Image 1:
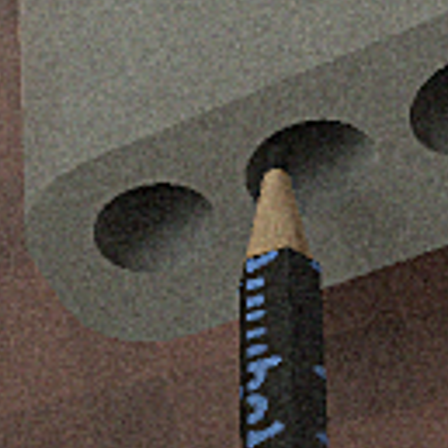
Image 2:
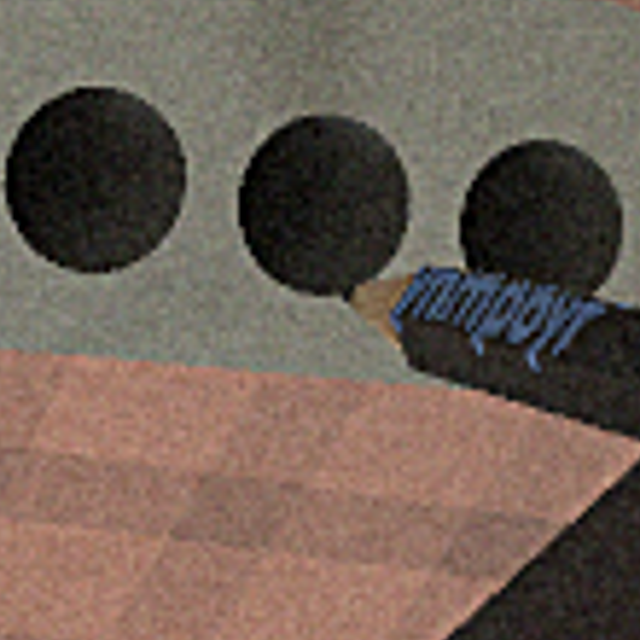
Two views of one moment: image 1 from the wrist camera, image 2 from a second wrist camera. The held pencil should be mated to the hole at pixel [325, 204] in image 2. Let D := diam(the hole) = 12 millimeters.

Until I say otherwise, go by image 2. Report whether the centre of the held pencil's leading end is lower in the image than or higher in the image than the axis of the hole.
Lower
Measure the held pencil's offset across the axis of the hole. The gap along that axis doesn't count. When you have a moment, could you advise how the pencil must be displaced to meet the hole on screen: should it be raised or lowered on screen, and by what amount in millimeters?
Raised, 5 mm
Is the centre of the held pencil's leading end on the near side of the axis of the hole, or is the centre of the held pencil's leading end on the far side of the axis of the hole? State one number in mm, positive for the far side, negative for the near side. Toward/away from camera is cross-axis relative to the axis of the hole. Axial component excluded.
2
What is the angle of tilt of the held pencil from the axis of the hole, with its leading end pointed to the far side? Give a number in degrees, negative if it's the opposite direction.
-5
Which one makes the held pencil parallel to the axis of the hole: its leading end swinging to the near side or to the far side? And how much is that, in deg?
5° to the far side
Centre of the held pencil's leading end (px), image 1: (275, 147)
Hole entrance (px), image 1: (309, 169)
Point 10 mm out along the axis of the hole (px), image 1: (322, 246)
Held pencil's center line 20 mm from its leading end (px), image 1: (280, 312)
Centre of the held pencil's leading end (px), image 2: (344, 293)
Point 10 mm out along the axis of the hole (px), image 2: (373, 213)
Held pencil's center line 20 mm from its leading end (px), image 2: (473, 327)
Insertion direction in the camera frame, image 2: [-0.33, 0.06, 0.94]
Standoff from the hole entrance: 2 mm
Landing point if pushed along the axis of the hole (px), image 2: (337, 291)
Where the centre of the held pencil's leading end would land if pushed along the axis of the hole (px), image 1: (273, 135)
